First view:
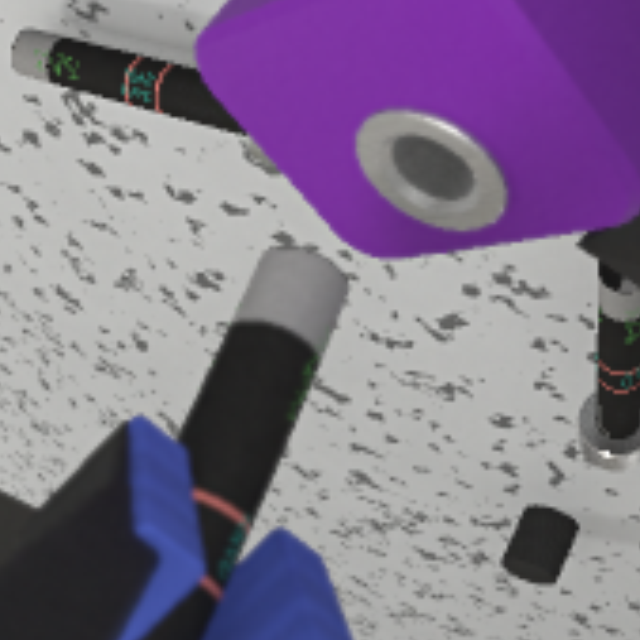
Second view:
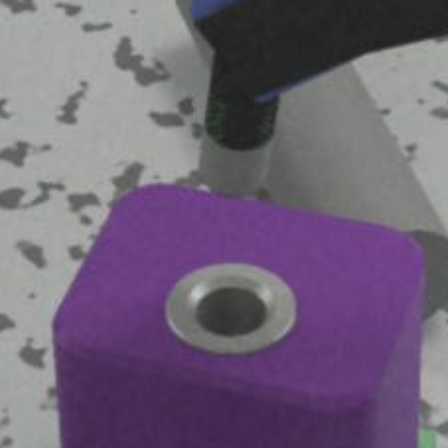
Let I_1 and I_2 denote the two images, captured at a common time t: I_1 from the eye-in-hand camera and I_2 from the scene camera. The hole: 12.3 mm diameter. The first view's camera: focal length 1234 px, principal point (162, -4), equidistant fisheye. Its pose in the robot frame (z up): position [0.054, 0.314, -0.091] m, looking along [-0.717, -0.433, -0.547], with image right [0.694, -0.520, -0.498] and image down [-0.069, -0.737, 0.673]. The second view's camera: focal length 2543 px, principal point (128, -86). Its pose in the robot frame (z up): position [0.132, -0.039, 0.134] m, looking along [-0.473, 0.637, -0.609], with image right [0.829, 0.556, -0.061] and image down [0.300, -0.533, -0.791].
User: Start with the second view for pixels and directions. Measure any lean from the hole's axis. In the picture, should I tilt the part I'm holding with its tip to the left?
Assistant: No

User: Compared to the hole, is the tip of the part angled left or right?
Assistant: Left.

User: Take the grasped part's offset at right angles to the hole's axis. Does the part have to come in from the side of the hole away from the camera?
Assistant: Yes

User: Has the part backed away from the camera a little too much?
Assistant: Yes

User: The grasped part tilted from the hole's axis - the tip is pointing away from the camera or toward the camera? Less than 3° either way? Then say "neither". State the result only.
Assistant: away

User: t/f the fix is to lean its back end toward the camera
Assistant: false
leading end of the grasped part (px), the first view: (304, 276)
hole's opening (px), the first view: (428, 175)
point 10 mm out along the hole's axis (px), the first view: (394, 230)
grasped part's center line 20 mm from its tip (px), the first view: (244, 413)
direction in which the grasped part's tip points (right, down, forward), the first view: [0.39, -0.64, 0.66]
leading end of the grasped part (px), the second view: (232, 171)
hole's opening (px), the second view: (230, 305)
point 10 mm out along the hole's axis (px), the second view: (230, 260)
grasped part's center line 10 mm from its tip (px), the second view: (238, 129)
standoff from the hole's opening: 23.6 mm
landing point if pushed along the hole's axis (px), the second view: (234, 279)
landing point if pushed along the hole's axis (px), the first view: (392, 142)

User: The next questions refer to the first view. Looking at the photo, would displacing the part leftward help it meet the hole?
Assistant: No

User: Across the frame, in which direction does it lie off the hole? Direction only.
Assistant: left

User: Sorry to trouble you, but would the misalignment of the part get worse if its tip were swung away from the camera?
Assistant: Yes

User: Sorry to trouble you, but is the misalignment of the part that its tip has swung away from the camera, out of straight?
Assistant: Yes

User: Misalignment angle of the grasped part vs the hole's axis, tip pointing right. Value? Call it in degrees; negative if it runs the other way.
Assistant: -9

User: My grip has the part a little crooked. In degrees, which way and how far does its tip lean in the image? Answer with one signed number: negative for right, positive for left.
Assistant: 9°
